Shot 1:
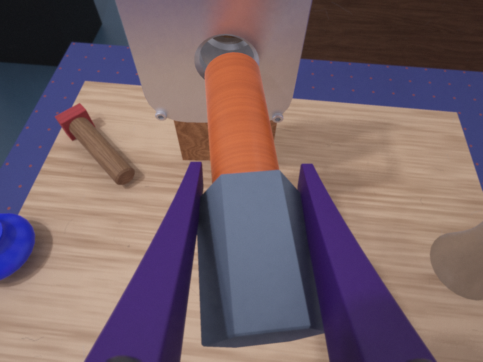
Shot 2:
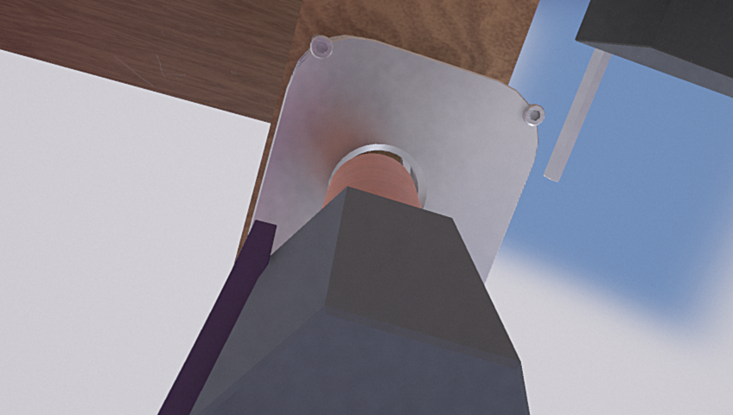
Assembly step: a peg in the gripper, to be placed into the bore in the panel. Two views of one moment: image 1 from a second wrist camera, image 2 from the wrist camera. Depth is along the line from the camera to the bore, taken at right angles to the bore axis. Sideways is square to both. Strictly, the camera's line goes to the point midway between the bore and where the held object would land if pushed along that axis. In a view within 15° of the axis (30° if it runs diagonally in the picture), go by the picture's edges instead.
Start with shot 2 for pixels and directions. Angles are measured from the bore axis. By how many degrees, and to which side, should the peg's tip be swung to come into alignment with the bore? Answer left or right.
5.0 degrees, left
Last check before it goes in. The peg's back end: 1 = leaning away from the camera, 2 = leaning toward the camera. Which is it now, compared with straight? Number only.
2
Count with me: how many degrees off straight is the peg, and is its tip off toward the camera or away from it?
4.2 degrees, away from the camera.
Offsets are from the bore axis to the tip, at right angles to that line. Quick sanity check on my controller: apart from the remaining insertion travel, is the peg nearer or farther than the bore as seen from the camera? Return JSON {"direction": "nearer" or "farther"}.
{"direction": "nearer"}
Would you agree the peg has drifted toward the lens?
Yes
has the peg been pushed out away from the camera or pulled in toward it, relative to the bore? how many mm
pulled in toward the camera, 1.8 mm
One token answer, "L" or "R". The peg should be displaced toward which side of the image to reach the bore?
R
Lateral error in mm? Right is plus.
-1.5 mm
